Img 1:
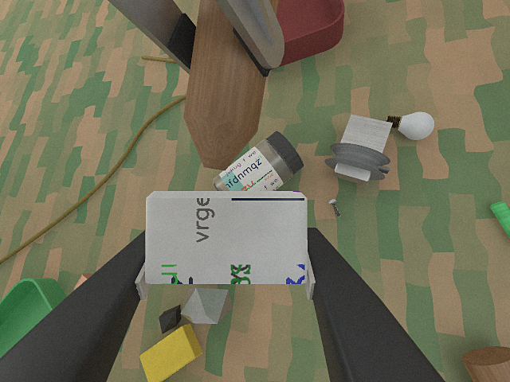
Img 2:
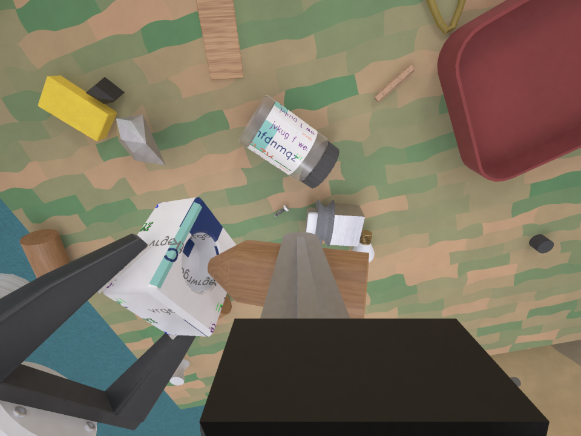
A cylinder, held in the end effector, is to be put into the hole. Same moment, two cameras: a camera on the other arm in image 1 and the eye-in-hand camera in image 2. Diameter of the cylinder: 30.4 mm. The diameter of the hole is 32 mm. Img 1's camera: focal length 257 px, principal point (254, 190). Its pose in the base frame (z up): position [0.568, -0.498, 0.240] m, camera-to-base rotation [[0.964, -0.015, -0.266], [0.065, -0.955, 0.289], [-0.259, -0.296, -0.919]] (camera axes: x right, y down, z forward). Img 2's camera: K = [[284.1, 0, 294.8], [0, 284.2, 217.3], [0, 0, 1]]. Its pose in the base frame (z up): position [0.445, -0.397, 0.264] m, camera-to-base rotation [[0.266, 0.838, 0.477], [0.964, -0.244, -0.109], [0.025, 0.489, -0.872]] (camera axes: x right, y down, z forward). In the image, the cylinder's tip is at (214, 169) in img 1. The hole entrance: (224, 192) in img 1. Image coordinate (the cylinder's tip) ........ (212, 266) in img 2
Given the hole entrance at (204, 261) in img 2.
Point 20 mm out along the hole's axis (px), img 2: (236, 259)
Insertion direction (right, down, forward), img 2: [-0.94, 0.10, 0.33]
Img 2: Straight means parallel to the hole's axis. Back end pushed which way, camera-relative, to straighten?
Toward the camera.
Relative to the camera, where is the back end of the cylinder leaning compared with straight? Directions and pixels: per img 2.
Away from the camera
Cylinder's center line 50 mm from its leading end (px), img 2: (307, 279)
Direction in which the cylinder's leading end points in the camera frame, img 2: [-0.96, -0.08, 0.28]
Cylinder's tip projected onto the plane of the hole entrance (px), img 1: (214, 192)
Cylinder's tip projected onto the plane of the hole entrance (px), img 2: (196, 266)
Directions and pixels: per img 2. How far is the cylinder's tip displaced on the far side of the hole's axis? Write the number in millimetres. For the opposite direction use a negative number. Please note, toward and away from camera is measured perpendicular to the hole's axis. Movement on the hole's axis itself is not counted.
-6.1
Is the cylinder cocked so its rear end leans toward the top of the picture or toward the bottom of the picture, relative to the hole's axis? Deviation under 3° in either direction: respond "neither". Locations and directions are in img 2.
Down
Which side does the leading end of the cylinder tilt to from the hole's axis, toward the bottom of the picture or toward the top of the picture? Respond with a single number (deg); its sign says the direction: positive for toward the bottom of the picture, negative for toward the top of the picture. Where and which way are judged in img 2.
-10
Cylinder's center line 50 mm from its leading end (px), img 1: (233, 46)
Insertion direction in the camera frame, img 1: [0.00, 1.00, -0.03]
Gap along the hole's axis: 9.8 mm
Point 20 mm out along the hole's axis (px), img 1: (224, 147)
